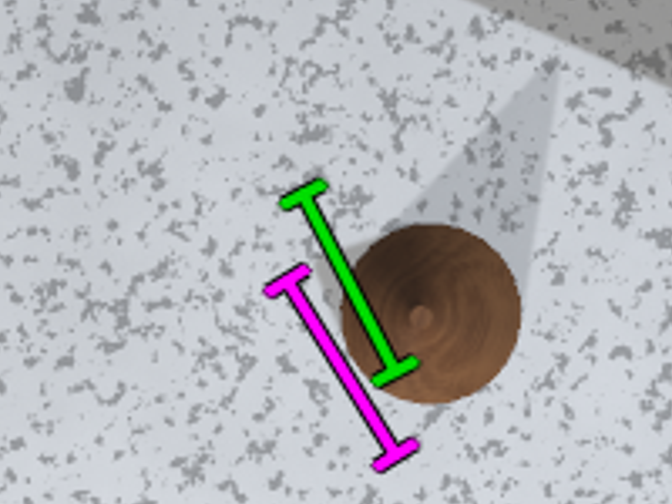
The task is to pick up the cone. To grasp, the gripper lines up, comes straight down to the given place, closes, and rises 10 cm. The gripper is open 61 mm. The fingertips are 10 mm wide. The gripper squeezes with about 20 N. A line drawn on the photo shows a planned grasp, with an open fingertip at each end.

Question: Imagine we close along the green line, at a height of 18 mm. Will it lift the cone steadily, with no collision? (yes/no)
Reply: no
